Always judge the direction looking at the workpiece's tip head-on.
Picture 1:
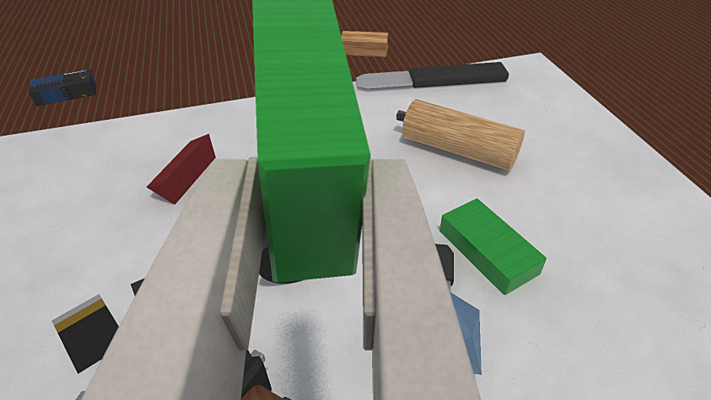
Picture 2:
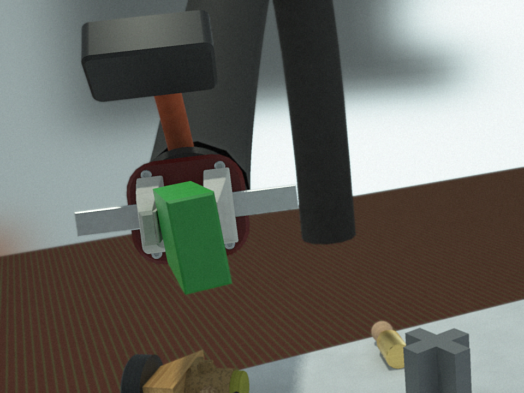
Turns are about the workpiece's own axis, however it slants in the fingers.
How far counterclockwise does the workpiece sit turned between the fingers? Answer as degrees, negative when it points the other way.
3.8
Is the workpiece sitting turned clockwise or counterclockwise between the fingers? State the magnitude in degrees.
counterclockwise, 3.8 degrees
